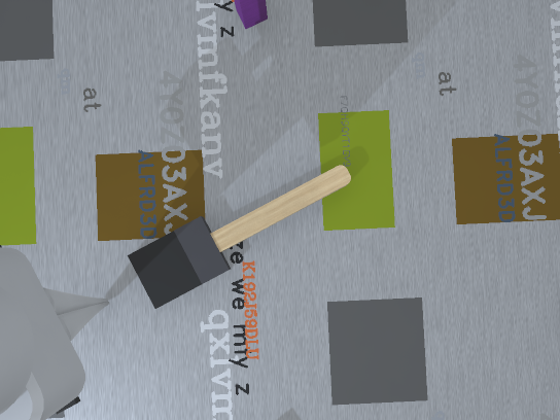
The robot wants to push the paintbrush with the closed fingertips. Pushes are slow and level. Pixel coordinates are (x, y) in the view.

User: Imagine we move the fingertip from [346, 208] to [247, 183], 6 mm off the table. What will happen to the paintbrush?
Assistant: It slides, and turns counterclockwise by about 25° (seen from above).
